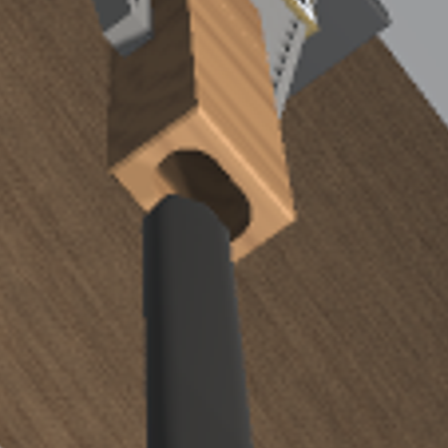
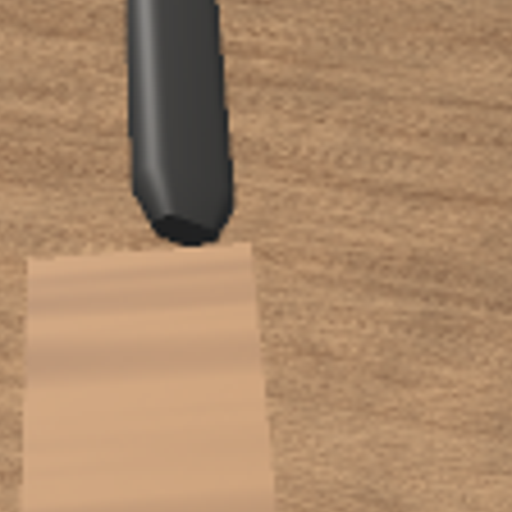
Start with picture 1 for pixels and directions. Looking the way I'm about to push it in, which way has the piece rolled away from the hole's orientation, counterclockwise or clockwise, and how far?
Counterclockwise, 32°.
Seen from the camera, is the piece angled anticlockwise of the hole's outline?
Yes
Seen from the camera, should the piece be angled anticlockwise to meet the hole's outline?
No
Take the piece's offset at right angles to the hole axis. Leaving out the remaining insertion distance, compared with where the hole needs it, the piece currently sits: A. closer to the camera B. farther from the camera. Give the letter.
A
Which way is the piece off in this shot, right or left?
It's off to the left.
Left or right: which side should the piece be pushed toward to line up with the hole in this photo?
right
